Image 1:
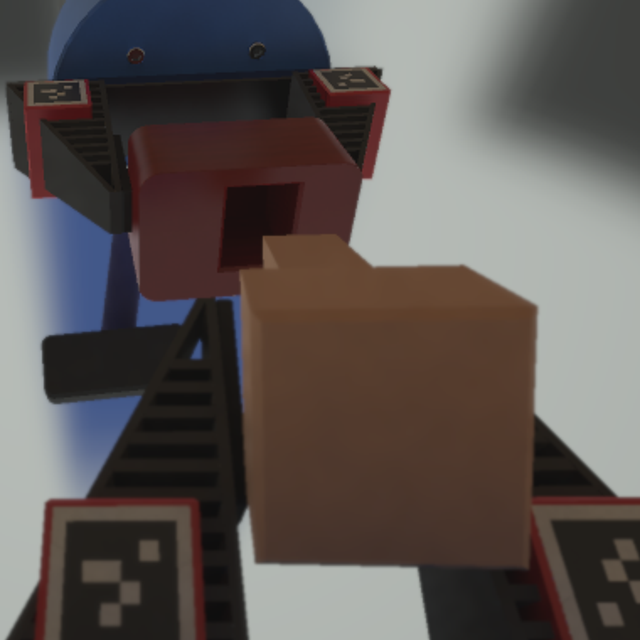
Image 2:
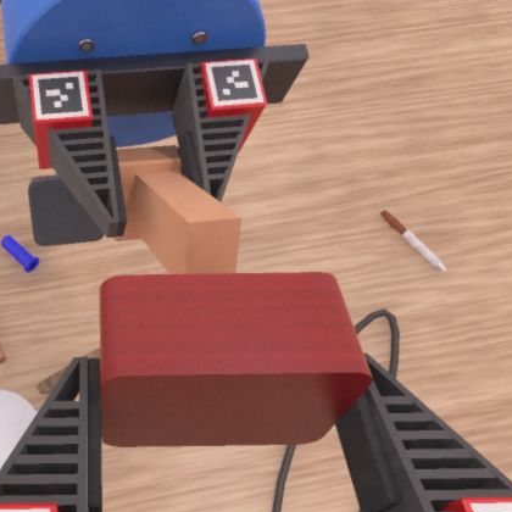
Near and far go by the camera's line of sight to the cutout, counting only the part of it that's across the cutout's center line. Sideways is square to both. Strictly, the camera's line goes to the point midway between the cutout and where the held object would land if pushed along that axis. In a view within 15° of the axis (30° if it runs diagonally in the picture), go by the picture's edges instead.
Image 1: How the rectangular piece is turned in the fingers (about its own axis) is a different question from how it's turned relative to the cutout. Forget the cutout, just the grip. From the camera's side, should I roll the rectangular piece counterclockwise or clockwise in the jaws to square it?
clockwise
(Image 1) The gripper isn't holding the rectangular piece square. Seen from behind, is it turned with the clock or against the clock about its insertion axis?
It's turned against the clock.
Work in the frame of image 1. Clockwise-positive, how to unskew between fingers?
+2°
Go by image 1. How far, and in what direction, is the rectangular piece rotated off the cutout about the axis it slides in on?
2 degrees counterclockwise
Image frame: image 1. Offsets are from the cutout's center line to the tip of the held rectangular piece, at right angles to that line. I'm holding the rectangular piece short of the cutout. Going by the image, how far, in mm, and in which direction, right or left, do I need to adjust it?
2.4 mm, left
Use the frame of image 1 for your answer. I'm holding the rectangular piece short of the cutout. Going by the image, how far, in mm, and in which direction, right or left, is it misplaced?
2.4 mm, right
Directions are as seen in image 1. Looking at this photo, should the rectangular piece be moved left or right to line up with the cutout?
It should be moved left.
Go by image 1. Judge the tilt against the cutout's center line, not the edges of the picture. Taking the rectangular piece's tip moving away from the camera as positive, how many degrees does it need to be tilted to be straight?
-28°
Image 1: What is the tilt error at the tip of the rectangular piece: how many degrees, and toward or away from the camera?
28° away from the camera
